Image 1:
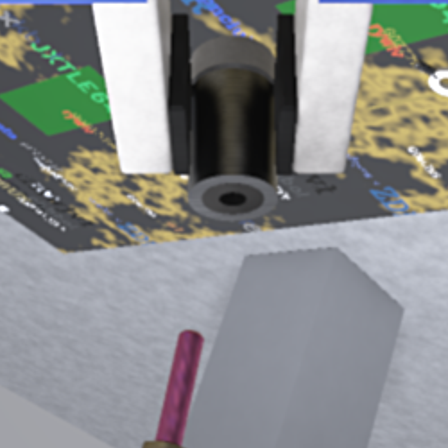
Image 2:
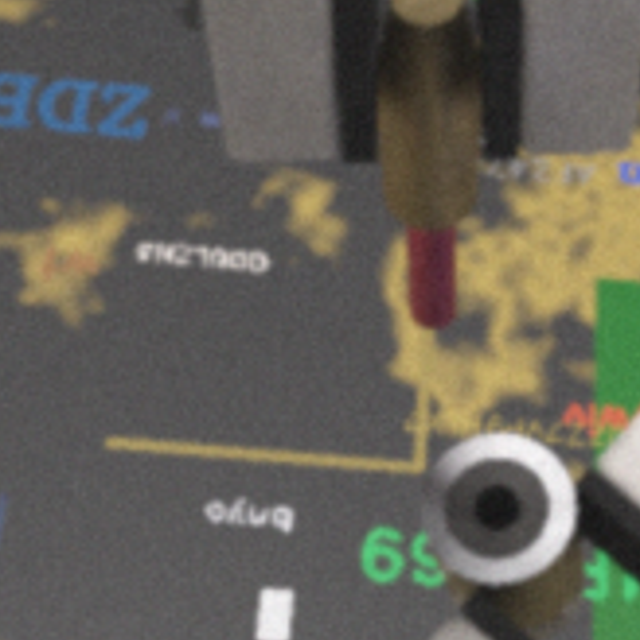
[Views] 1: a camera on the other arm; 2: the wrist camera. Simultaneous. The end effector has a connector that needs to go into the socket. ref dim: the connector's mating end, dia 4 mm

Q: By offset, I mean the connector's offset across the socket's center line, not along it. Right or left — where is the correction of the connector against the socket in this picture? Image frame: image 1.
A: Right
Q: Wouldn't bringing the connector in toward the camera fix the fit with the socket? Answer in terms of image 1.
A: Yes
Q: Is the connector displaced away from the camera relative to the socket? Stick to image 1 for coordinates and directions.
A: Yes
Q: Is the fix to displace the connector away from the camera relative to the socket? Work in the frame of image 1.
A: No
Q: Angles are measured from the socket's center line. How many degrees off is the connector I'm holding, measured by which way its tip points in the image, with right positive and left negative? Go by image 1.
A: 11°
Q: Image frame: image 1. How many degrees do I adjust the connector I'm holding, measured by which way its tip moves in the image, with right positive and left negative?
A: -11°
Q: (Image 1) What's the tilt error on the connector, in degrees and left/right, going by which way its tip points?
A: 11° right
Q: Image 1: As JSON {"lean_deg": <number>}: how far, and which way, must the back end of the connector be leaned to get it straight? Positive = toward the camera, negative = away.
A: {"lean_deg": 2}
